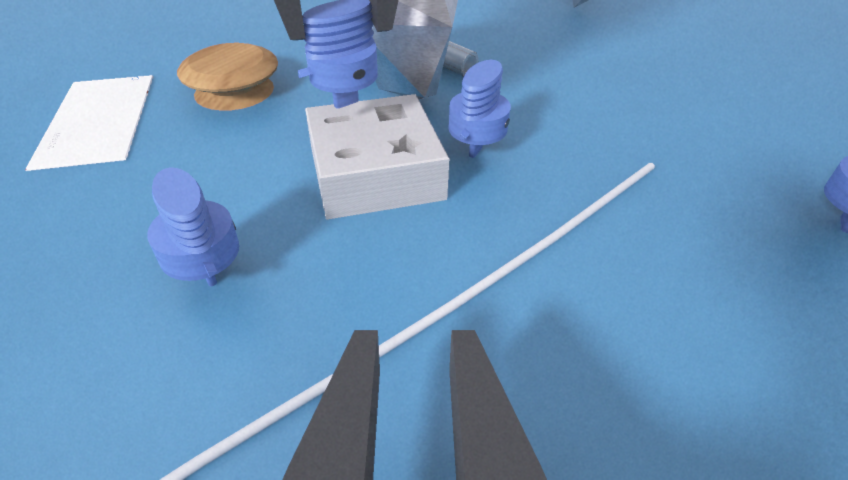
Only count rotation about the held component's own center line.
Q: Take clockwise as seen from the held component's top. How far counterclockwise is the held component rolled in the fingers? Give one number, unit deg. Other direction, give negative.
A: 20
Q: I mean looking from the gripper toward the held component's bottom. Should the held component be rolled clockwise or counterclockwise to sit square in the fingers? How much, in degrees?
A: clockwise, 20°
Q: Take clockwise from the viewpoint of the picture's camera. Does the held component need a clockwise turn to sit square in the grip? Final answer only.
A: yes
